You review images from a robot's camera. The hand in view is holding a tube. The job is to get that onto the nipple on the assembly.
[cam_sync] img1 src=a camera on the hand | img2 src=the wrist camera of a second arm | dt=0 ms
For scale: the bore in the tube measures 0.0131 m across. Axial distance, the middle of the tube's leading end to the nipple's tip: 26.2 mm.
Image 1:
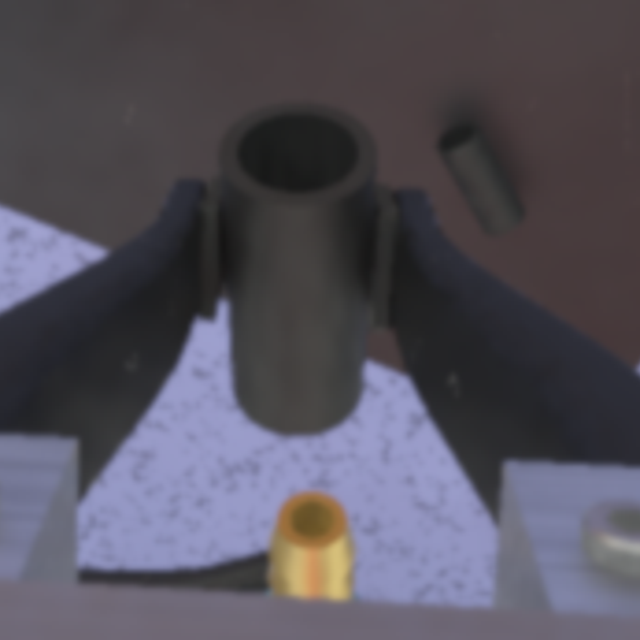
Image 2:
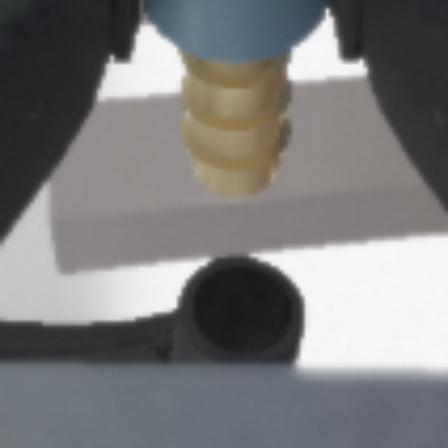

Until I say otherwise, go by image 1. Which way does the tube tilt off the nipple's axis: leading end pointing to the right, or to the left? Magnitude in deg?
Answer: 0°

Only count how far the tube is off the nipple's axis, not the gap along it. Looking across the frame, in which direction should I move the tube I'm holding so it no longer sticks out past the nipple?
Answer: To the right.

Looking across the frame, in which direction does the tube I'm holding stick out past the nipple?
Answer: To the left.

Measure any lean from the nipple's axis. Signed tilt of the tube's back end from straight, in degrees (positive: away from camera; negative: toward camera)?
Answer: -5°

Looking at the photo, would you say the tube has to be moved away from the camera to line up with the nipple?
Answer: No
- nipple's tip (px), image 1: (312, 519)
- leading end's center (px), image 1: (297, 384)
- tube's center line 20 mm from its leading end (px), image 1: (297, 275)
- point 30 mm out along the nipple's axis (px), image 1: (312, 368)
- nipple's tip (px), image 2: (235, 164)
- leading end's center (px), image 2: (242, 308)
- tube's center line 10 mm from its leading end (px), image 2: (235, 352)
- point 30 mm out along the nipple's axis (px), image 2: (235, 313)
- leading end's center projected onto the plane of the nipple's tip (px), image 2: (243, 177)
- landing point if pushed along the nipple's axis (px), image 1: (298, 514)
